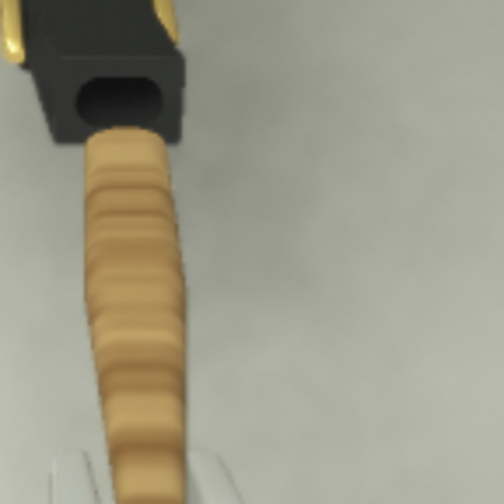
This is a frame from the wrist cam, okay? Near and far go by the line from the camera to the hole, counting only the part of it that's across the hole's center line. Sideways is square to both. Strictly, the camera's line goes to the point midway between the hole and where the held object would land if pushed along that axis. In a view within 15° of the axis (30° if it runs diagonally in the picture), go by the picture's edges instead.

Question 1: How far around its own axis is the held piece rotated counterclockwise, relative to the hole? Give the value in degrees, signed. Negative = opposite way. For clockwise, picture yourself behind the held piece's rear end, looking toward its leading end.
5
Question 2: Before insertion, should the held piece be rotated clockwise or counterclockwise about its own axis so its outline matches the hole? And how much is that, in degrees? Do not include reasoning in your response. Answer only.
5° clockwise
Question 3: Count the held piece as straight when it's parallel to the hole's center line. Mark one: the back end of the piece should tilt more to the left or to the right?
right
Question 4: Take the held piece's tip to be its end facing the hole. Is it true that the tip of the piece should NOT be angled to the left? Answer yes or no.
no
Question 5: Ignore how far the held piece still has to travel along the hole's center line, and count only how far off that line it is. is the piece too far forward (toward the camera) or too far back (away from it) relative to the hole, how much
too far back, 1.3 mm
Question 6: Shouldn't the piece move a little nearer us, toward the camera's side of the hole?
Yes
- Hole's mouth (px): (119, 102)
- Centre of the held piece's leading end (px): (124, 140)
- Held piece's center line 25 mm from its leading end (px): (130, 220)
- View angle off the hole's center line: 23°
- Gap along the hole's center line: 10.2 mm
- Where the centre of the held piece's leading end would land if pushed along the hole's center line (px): (112, 114)
